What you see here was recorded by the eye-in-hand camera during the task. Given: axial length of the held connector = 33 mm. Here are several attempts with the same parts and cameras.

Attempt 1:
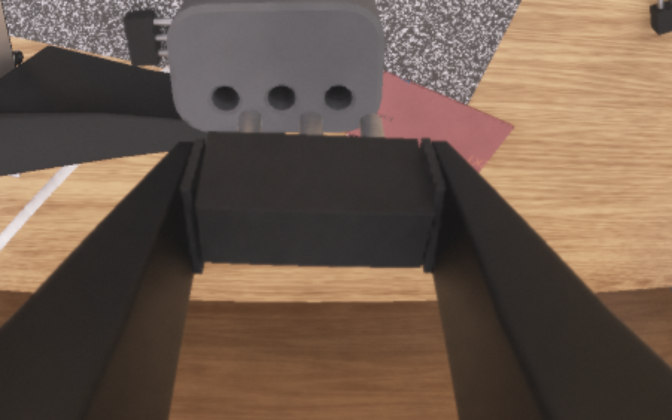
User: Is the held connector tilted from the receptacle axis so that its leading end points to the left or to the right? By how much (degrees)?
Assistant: 1° left
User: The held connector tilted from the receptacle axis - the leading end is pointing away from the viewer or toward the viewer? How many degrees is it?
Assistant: 6° toward
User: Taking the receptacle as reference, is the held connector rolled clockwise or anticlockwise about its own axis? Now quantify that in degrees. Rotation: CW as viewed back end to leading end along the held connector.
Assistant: 3° clockwise
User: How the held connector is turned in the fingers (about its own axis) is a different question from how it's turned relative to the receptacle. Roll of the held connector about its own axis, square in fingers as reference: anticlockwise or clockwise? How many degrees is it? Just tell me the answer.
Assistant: 3° clockwise
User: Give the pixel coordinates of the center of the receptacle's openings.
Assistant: (281, 99)
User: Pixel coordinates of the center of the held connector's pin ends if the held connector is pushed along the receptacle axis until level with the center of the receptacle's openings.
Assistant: (310, 100)
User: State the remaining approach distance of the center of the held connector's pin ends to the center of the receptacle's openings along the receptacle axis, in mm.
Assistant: 9 mm

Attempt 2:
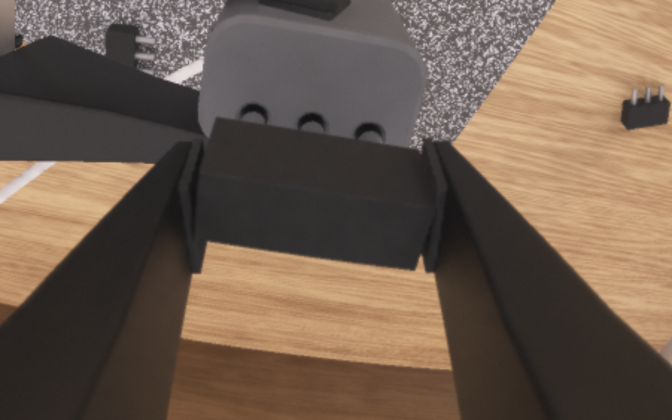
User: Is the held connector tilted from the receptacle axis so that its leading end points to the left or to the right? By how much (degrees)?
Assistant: 0°
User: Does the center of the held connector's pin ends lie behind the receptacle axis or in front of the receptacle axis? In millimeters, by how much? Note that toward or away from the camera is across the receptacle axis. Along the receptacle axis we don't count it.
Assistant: 0 mm
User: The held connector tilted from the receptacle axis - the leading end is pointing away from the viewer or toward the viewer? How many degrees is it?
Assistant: 1° toward
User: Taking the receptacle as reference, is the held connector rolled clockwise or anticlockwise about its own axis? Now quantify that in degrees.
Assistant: 0°
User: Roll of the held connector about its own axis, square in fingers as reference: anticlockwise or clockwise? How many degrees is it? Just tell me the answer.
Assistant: 11° clockwise
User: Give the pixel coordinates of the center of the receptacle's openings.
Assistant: (311, 128)
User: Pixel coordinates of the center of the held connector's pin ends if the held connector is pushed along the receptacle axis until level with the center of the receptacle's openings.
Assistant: (311, 128)
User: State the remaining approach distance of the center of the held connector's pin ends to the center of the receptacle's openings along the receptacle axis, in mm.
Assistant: 2 mm

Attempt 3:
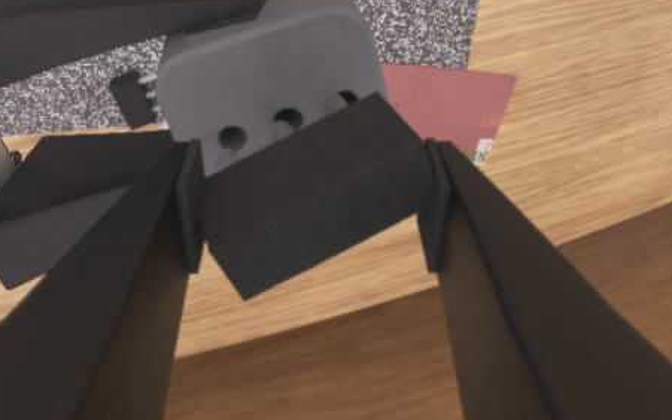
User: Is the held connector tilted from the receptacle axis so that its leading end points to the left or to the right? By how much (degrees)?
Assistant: 9° left
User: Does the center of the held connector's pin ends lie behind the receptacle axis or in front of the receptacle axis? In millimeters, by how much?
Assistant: 0 mm
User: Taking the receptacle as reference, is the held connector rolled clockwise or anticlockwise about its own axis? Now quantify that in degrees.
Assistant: 6° anticlockwise
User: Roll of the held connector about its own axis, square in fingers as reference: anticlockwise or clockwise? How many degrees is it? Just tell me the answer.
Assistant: 21° anticlockwise
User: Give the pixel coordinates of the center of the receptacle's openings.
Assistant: (288, 123)
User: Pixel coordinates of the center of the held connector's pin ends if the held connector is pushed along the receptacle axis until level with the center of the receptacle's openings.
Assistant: (279, 125)
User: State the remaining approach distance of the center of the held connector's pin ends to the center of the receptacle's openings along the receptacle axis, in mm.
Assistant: 2 mm
